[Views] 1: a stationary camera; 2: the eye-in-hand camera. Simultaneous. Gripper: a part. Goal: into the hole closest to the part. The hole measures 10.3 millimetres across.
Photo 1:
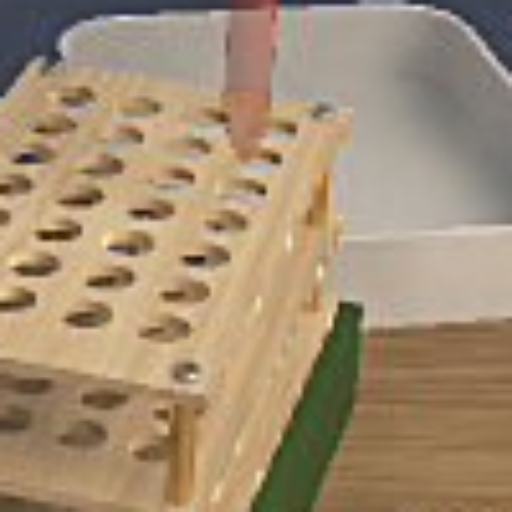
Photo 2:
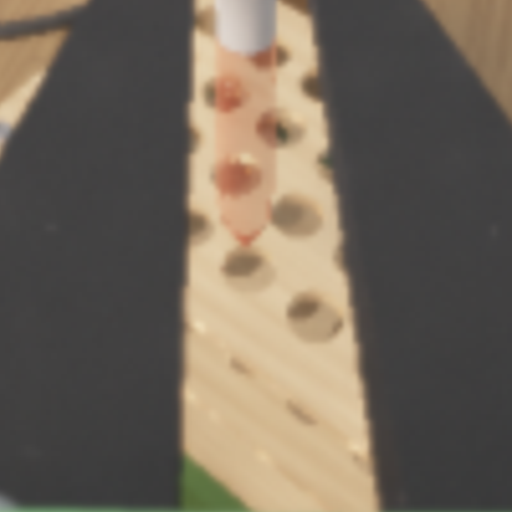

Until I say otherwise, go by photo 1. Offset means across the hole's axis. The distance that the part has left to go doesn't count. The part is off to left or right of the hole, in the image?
Right
